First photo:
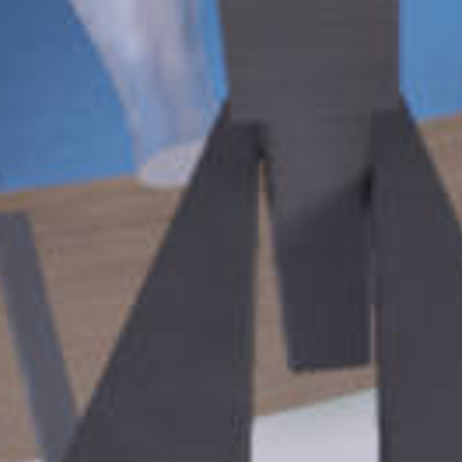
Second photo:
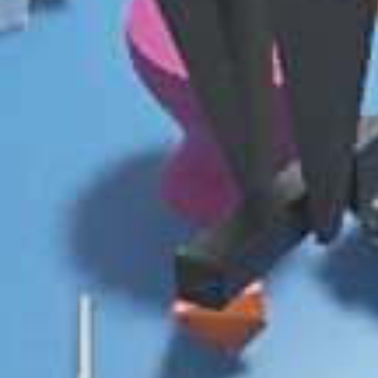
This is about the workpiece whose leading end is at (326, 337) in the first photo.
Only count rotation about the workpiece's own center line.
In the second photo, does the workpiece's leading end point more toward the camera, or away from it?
Toward
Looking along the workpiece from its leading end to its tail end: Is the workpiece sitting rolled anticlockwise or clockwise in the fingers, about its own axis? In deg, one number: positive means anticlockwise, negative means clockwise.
-5
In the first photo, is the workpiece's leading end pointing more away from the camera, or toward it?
Away
